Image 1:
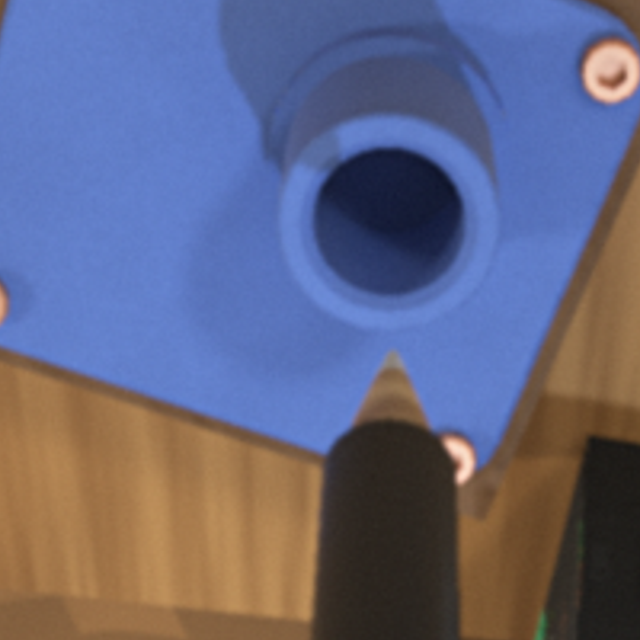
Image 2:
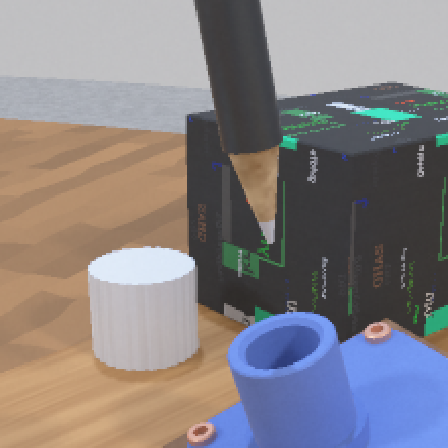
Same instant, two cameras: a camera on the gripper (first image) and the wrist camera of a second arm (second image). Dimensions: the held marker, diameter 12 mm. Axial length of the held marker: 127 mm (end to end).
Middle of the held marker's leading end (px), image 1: (392, 355)
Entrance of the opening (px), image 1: (389, 226)
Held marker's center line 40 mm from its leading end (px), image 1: (386, 607)
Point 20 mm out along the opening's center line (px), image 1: (387, 298)
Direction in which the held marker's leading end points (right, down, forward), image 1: [-0.02, -0.64, 0.77]
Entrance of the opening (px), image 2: (280, 342)
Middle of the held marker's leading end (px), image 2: (270, 242)
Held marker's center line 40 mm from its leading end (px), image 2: (235, 48)
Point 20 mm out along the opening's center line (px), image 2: (255, 259)
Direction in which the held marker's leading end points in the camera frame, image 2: [0.16, 0.87, 0.47]
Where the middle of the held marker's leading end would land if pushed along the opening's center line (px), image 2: (295, 327)
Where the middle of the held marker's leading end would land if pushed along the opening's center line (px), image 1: (393, 278)

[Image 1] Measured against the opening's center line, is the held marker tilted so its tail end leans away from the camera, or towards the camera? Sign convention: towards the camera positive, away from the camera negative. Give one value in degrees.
-7

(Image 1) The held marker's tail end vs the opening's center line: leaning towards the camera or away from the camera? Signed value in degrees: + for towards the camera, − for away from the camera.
-7

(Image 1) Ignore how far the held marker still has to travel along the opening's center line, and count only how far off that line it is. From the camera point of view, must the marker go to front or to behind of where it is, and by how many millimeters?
To front, 5.6 mm

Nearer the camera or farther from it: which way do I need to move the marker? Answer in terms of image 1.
Nearer the camera.
